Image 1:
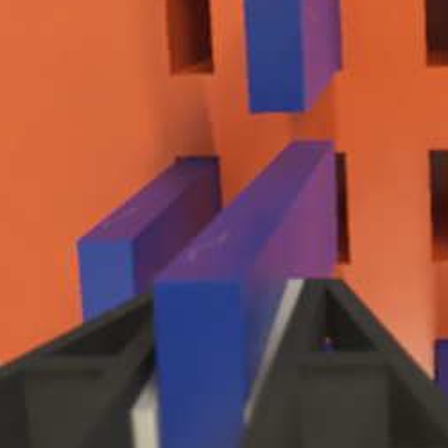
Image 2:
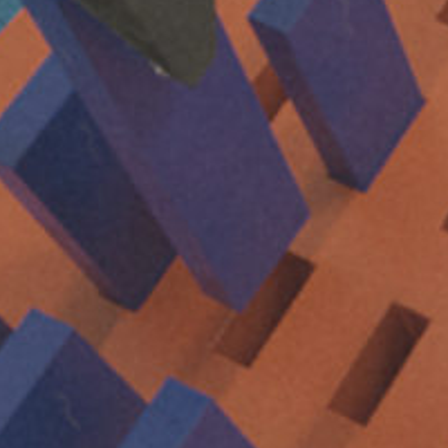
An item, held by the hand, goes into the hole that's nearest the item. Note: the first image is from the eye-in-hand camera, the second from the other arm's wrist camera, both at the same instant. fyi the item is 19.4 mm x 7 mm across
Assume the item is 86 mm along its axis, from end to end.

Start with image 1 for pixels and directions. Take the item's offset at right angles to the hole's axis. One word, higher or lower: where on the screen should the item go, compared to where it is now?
lower
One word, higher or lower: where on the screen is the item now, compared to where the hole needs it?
higher
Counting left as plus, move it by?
-0.8 mm
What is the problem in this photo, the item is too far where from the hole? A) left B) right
A
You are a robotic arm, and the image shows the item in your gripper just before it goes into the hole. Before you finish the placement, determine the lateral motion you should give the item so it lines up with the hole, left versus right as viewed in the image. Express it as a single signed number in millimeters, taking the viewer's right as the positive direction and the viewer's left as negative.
+0.8 mm
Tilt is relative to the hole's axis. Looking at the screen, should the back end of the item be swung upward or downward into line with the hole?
downward
